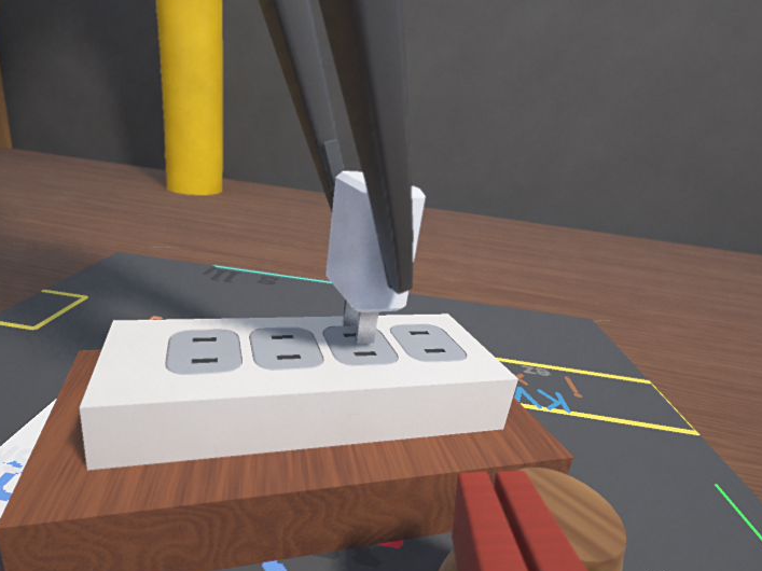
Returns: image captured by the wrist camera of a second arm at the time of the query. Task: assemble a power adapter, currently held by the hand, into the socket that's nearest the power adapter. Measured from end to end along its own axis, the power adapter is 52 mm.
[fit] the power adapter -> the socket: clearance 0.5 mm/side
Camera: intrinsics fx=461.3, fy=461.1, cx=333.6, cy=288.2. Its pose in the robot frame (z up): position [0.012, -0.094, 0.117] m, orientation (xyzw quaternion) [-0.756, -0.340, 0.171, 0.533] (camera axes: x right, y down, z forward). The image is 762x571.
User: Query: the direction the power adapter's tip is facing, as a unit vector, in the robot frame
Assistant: [0.00, 0.00, -1.00]
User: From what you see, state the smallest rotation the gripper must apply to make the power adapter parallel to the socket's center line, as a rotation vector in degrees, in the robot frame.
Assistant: [0, 0, 0]
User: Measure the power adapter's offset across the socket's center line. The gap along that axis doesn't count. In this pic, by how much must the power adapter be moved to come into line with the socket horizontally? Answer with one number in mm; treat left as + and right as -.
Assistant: -1.1 mm
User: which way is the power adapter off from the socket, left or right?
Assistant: left
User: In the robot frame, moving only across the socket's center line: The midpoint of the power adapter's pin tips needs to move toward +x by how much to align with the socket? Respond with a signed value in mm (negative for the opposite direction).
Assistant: 3.2
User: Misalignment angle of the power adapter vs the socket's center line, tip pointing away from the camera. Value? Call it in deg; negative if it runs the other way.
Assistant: 0
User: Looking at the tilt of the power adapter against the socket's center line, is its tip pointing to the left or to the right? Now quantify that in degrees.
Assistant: 0 degrees
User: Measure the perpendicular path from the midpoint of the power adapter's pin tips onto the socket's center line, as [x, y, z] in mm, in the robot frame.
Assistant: [3.2, -2.3, 0.0]
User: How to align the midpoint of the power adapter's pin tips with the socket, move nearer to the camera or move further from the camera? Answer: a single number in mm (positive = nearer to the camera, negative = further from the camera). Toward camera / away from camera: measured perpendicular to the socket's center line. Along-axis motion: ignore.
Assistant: 3.8
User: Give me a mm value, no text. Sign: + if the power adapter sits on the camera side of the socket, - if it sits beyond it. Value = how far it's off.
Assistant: -3.8
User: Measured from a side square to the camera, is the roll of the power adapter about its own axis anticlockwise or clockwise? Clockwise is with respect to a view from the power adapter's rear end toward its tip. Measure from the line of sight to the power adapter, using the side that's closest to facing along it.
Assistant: Anticlockwise
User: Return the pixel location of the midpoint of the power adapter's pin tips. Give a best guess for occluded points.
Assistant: (357,334)
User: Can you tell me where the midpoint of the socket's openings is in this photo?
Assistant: (359,344)
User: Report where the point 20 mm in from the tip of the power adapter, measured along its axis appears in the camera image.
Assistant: (364,279)
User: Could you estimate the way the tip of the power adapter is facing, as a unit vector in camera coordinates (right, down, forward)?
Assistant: [-0.10, 0.92, 0.37]
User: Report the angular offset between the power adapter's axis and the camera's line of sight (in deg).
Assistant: 63
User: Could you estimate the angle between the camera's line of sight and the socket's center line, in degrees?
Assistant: 62
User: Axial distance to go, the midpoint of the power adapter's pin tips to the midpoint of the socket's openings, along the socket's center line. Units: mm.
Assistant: 1.6 mm
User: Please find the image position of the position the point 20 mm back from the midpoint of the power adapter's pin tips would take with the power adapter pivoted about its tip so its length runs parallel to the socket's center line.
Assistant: (364,279)
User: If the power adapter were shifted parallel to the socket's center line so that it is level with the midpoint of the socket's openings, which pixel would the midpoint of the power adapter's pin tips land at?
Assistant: (356,338)
